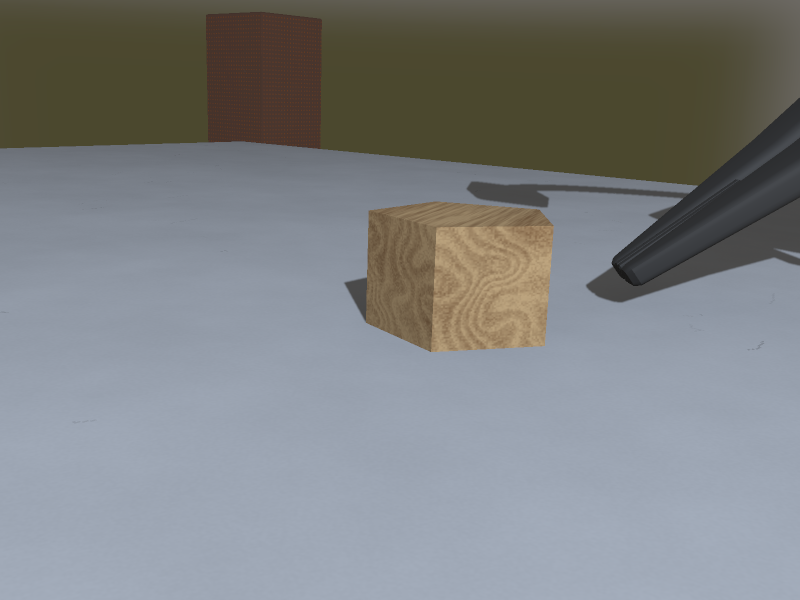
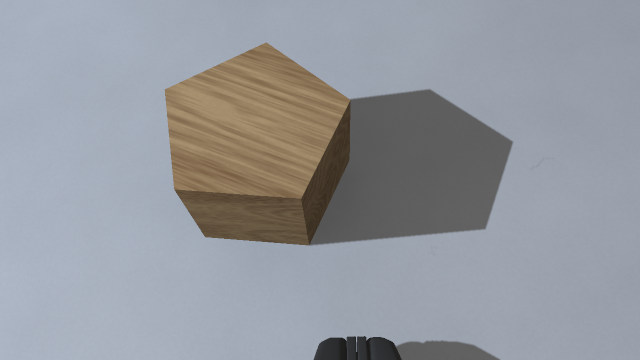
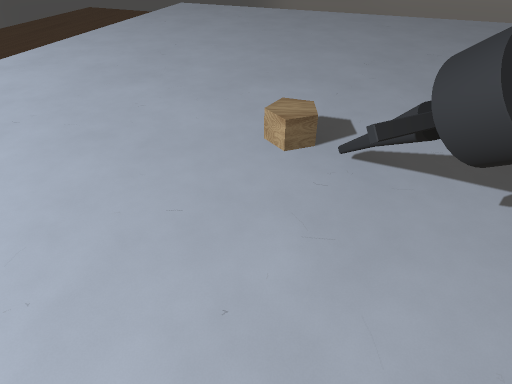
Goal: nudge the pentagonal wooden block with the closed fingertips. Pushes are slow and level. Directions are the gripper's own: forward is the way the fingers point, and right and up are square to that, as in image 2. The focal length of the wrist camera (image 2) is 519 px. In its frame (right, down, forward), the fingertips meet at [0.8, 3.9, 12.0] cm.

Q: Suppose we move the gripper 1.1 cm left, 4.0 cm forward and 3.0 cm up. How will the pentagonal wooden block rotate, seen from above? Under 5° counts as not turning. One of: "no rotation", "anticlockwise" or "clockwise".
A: anticlockwise
